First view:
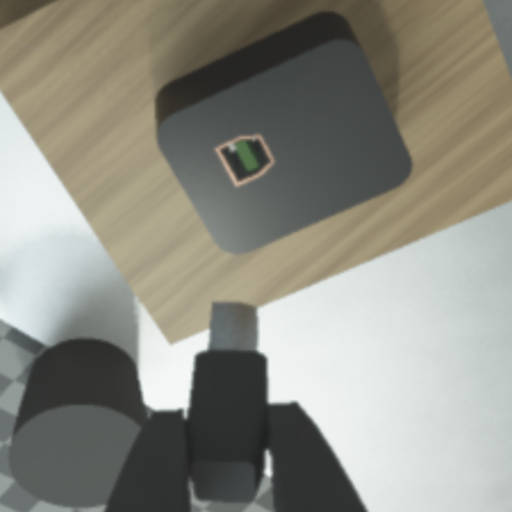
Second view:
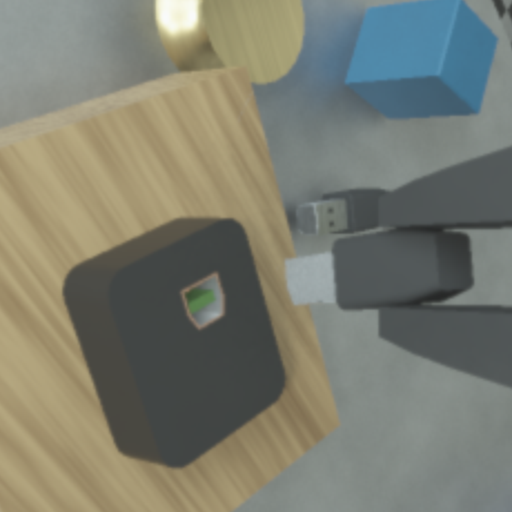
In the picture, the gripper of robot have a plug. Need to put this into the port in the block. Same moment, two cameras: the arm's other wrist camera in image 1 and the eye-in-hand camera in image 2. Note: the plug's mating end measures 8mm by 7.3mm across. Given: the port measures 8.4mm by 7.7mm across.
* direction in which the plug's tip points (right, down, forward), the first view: [0.08, -0.53, 0.84]
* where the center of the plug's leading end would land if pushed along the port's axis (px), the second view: (167, 272)

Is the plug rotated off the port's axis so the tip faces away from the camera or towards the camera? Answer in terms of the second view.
away

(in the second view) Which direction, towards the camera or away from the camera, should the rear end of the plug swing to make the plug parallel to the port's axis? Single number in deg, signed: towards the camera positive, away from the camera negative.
-4
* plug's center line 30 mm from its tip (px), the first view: (224, 472)
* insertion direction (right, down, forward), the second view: [-0.81, -0.04, 0.58]

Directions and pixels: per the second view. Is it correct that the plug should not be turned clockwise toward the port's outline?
Yes

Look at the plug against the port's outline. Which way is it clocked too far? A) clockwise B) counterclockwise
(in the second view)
A
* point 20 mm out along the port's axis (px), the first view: (259, 217)
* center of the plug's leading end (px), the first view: (236, 319)

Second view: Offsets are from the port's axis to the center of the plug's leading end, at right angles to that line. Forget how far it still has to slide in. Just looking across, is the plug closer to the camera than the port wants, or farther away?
closer

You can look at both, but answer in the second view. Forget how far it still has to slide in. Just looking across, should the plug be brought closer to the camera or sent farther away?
farther away
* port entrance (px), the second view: (205, 302)
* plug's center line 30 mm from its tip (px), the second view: (446, 262)

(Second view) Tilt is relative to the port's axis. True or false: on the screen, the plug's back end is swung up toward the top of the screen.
True

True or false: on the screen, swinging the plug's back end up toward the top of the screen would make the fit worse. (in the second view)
True
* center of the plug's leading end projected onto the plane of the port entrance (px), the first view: (218, 202)

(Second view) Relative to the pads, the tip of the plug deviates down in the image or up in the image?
down

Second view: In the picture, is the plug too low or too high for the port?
It's too high in the picture.
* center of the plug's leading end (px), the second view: (304, 282)
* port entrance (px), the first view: (246, 158)

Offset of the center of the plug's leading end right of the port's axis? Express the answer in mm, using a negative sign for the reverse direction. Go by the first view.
-6.7
